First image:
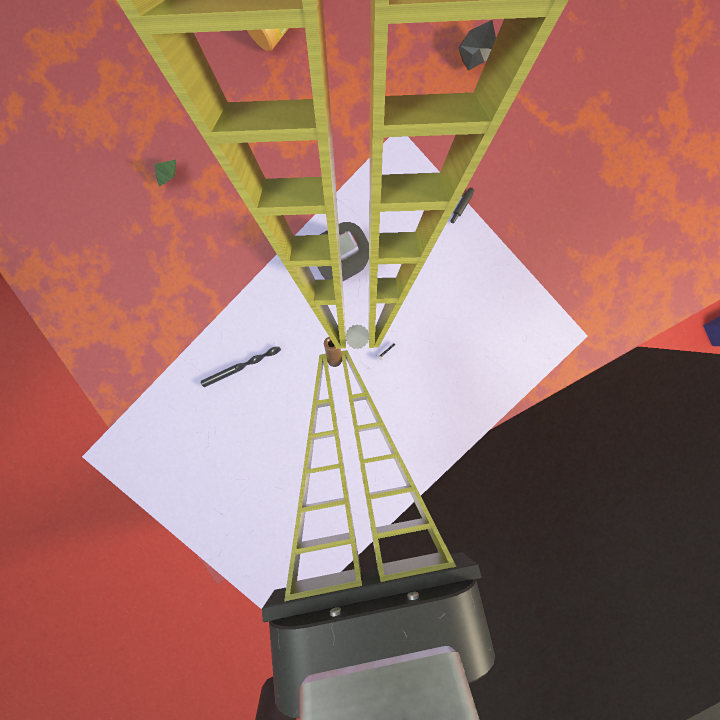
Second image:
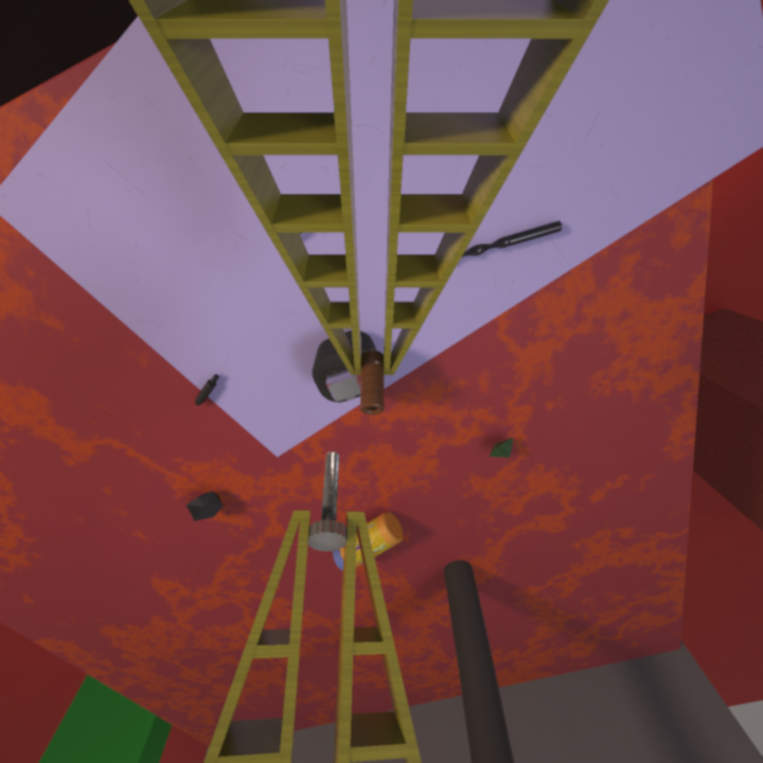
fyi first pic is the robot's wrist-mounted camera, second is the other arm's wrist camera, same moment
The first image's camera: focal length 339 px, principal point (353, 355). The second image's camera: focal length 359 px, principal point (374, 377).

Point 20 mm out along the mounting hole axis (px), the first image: (328, 323)
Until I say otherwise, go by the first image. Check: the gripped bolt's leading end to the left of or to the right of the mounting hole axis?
Right
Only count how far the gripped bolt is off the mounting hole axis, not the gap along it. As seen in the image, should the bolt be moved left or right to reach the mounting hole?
Left
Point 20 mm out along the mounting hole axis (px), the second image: (371, 465)
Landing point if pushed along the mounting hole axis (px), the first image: (357, 361)
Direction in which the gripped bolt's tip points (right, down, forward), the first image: [0.00, 0.07, 1.00]
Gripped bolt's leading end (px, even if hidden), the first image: (356, 343)
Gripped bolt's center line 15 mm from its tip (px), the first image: (357, 339)
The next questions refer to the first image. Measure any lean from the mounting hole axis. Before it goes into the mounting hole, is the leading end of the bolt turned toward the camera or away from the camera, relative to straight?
away
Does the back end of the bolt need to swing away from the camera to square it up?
Yes
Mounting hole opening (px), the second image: (372, 410)
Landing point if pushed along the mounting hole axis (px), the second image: (336, 392)
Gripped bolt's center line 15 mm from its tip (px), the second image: (329, 500)
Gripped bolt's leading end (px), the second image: (332, 455)
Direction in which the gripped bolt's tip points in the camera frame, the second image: [-0.04, -0.63, 0.78]
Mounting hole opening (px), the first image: (331, 342)
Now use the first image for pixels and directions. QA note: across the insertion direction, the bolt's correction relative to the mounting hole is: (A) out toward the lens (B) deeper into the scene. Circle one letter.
B
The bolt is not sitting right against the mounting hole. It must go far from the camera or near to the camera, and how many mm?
Far from the camera, by 13 mm.
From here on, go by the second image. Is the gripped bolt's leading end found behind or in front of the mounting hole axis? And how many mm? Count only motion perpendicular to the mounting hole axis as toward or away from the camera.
13 mm in front
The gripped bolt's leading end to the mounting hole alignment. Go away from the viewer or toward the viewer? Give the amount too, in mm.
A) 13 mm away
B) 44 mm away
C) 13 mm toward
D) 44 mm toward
A
